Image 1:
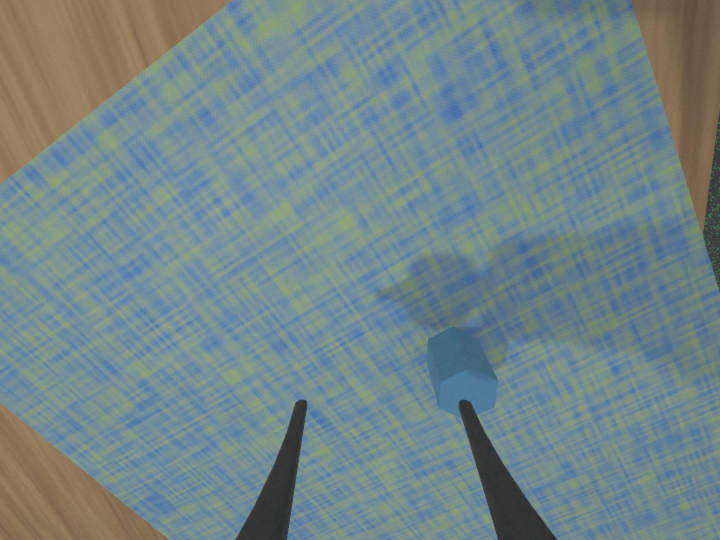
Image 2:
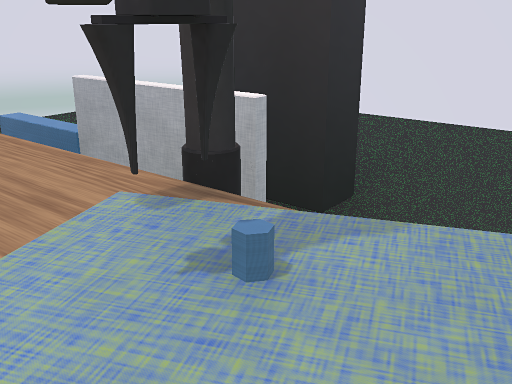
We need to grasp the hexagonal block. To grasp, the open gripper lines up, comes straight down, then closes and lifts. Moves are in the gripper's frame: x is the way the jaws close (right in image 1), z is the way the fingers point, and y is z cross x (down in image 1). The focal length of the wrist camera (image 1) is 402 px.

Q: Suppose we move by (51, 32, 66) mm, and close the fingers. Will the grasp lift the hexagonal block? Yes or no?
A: Yes

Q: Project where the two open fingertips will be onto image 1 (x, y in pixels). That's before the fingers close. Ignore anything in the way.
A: (412, 368) and (515, 368)

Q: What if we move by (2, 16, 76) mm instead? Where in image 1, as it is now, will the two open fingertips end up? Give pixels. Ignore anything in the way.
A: (327, 334) and (429, 334)

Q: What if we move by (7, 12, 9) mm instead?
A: (327, 411) and (467, 411)

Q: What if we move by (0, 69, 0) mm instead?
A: (313, 523) and (443, 523)

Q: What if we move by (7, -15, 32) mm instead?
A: (330, 329) and (461, 329)

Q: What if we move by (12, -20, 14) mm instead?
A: (339, 340) and (485, 340)

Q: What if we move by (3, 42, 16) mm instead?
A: (321, 451) and (448, 451)

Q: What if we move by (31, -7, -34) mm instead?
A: (394, 463) and (586, 463)

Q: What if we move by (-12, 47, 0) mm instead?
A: (284, 489) and (419, 489)
